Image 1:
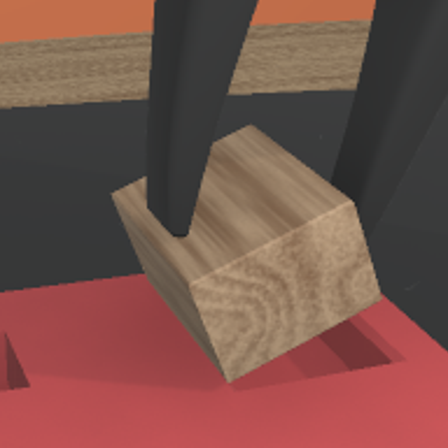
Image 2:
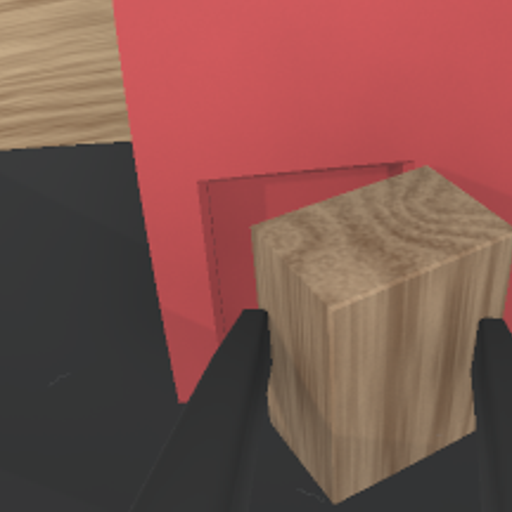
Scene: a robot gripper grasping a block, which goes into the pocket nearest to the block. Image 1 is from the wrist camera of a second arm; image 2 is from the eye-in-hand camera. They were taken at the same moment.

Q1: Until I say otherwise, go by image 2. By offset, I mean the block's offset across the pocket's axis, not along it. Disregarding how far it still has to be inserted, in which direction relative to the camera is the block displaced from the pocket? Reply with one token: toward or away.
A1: toward

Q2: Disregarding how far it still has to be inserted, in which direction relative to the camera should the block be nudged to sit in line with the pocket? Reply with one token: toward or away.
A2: away

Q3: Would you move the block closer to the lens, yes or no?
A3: No

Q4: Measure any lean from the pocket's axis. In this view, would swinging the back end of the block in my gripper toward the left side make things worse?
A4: No

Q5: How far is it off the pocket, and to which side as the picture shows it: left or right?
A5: 6 mm to the right

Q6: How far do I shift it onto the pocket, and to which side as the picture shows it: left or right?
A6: 6 mm to the left

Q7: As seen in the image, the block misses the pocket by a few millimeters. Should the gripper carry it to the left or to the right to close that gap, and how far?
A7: To the left, 6 mm
